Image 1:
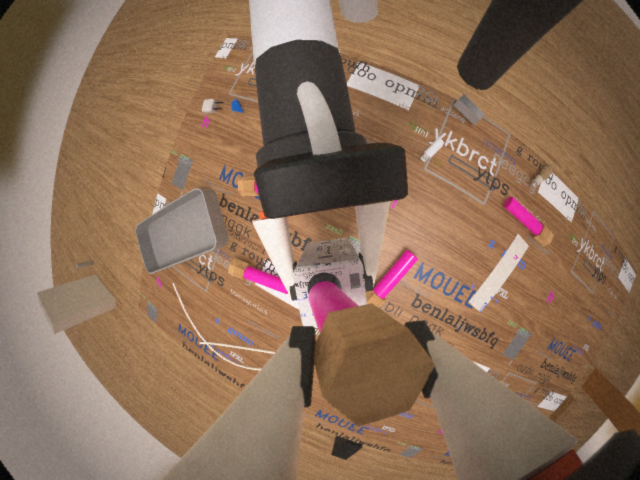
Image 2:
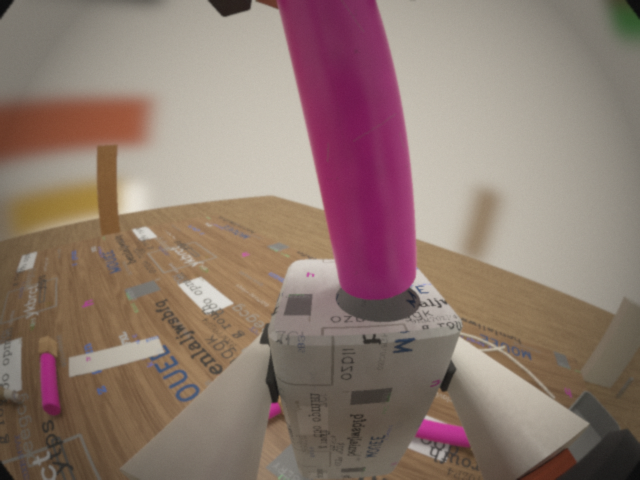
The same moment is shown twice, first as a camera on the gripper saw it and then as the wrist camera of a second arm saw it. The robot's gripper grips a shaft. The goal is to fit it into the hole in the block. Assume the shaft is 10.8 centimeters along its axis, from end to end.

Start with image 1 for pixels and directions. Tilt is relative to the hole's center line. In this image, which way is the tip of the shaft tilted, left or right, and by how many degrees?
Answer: Left, 9 degrees
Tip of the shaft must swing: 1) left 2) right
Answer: 2
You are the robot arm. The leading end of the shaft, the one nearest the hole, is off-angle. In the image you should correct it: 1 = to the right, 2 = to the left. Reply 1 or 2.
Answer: 1
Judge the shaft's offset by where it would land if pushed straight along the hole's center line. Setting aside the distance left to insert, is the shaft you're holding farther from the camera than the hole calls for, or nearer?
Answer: Farther
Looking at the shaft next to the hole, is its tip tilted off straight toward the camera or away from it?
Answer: Its tip is tilted off away from the camera.
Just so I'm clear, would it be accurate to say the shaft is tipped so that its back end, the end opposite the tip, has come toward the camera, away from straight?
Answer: Yes
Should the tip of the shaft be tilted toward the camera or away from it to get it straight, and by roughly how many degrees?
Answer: Toward the camera, 11°
